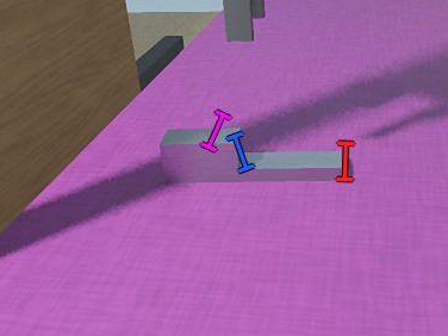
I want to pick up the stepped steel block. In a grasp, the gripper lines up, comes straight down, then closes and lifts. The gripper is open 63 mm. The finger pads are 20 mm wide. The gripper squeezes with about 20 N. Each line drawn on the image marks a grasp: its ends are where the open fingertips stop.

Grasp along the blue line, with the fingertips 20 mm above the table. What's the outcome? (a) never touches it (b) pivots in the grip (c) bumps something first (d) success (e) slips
d
